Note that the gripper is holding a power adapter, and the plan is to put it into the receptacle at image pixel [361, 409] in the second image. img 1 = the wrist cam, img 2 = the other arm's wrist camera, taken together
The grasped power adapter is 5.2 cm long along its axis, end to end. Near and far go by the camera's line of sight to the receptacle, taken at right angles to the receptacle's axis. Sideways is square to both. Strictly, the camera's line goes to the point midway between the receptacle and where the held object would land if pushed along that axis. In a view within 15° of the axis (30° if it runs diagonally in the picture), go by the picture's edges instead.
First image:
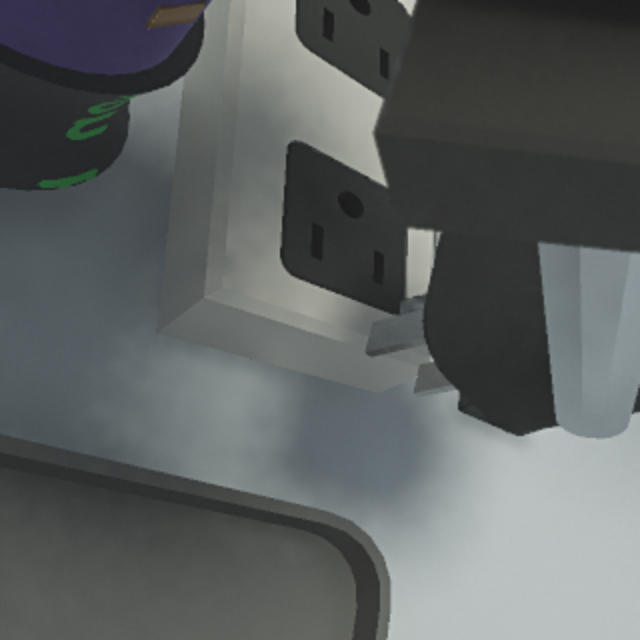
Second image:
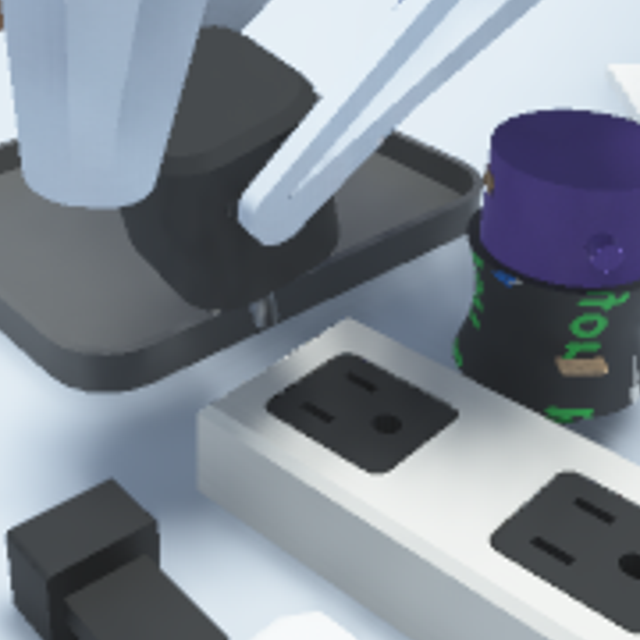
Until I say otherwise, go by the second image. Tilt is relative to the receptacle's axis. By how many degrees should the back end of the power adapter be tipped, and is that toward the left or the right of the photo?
10.1°, toward the right.
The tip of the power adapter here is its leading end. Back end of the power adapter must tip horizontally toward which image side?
Right
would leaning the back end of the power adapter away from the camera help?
yes
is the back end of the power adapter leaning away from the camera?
no
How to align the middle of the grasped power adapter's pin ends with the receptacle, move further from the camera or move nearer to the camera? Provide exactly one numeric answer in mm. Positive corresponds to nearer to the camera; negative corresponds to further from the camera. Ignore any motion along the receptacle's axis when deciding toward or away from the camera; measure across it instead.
13.8
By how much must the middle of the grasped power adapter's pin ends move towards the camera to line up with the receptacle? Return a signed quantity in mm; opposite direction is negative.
13.8
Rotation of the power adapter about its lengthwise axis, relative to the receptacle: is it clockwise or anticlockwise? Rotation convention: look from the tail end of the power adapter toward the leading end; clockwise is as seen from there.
clockwise
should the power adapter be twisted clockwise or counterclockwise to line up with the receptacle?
counterclockwise
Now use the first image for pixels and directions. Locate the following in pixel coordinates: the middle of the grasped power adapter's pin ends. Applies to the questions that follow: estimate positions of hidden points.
(400, 338)
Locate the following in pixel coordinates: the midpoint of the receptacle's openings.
(350, 231)
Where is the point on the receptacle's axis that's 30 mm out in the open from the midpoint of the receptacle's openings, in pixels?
(448, 163)
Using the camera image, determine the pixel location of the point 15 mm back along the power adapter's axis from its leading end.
(471, 320)
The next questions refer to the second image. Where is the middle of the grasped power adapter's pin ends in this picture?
(249, 304)
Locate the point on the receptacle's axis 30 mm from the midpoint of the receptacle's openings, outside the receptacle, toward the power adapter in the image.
(371, 272)
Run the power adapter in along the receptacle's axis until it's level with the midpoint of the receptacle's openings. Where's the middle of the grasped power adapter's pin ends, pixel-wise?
(249, 358)
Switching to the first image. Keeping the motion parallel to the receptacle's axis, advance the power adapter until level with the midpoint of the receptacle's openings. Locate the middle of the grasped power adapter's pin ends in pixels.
(360, 358)
